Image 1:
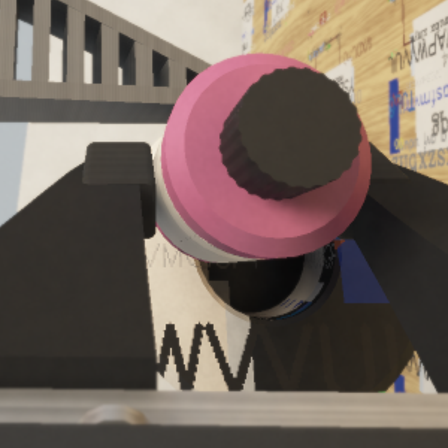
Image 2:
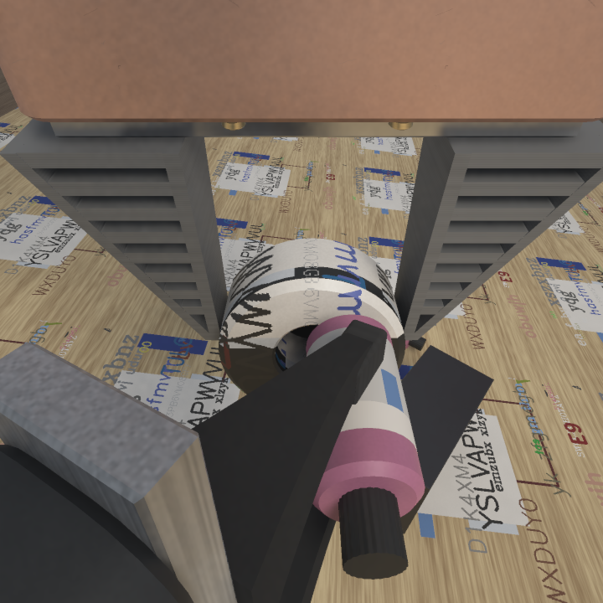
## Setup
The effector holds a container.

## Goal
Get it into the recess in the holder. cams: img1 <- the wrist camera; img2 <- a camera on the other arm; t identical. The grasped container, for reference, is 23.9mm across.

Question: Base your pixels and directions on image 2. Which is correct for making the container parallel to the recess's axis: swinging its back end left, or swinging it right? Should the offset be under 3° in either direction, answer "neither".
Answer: neither
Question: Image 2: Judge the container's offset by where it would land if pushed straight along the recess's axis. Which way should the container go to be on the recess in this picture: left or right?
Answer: left
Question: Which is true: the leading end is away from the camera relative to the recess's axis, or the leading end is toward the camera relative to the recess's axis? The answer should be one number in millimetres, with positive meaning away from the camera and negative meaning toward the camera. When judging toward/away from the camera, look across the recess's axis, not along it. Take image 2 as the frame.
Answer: -8.8
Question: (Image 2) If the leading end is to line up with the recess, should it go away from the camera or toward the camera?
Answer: Away
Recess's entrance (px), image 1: [266, 245]
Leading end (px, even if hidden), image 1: [212, 193]
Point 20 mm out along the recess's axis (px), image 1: [293, 241]
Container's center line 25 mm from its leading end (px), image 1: [237, 173]
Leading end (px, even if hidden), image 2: [348, 341]
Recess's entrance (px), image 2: [315, 357]
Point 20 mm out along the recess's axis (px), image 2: [317, 410]
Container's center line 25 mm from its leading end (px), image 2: [356, 413]
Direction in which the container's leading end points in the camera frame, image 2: [0.00, -0.63, 0.78]
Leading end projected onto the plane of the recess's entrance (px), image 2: [347, 333]
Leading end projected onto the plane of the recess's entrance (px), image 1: [209, 195]
